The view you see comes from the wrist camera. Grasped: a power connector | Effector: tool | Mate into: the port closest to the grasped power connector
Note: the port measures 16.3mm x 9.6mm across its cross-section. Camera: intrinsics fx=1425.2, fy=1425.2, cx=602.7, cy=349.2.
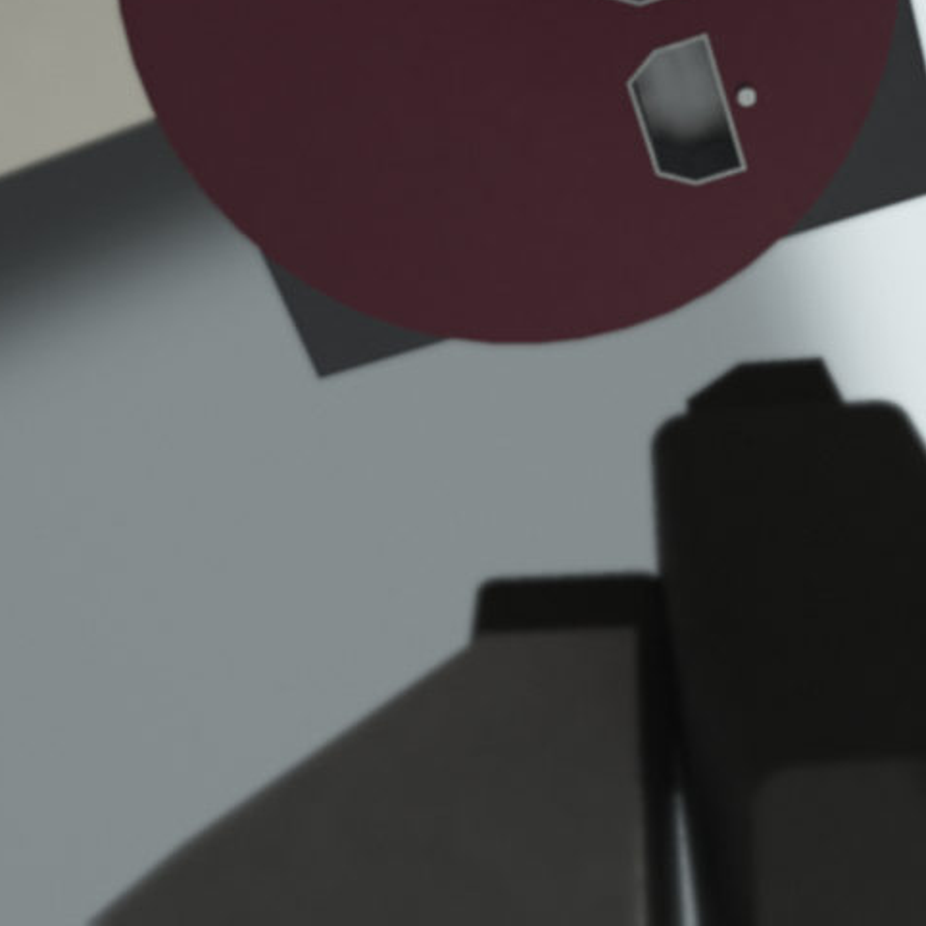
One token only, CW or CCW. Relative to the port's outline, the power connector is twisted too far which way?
CW

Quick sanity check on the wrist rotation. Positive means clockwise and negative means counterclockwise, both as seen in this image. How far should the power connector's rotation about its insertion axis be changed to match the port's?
-15°

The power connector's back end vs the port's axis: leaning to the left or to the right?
Right

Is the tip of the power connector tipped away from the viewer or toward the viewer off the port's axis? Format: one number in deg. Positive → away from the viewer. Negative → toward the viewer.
5
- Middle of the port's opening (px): [684, 116]
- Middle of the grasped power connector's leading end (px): [755, 469]
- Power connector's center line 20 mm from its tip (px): [807, 631]
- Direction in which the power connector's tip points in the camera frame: [-0.04, -0.35, 0.94]
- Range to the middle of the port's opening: 17.0 cm
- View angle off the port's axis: 17°
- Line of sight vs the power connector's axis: 26°
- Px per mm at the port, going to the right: 8.5
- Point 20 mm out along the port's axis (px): [695, 170]
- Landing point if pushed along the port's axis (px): [684, 117]
